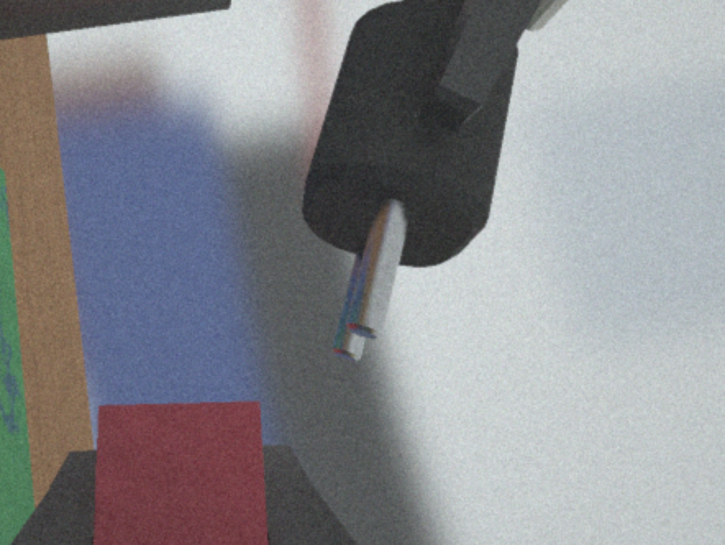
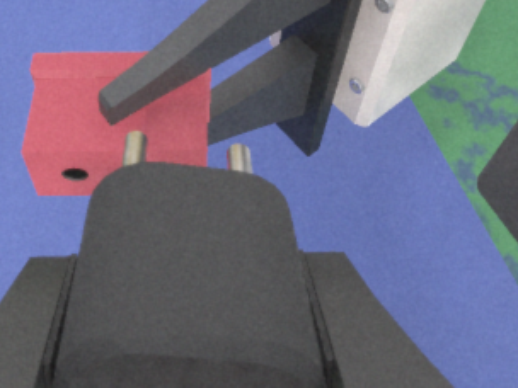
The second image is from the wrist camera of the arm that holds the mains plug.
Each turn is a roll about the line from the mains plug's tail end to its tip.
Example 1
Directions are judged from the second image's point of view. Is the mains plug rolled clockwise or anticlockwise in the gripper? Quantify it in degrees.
Clockwise, 9°
